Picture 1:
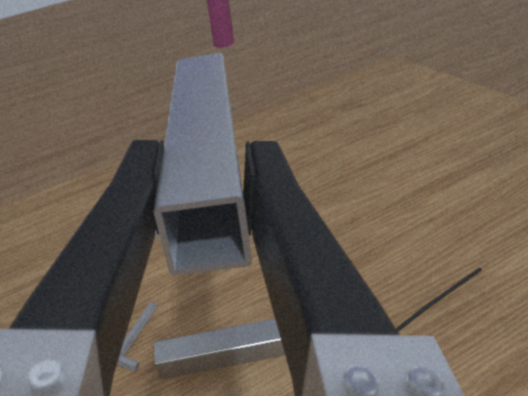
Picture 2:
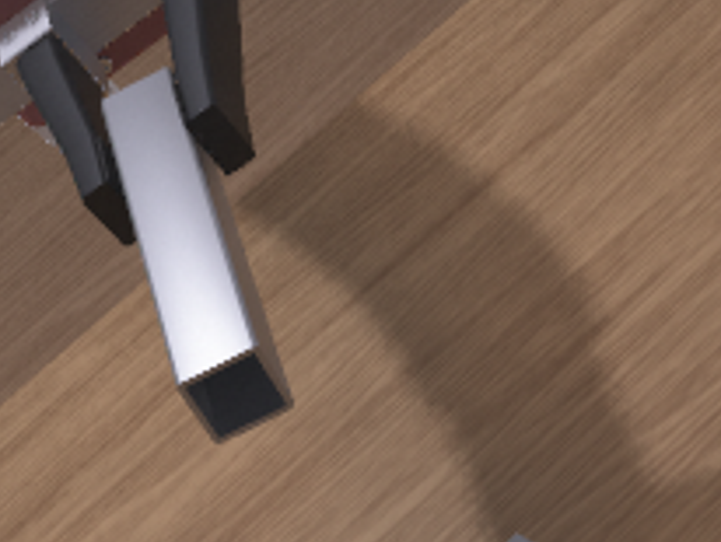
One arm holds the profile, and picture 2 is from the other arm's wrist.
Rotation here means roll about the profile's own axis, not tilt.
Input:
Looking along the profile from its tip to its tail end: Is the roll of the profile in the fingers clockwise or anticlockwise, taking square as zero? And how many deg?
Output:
10° clockwise
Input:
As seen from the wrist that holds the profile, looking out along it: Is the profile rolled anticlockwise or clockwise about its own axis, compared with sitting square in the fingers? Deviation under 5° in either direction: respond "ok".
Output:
Anticlockwise
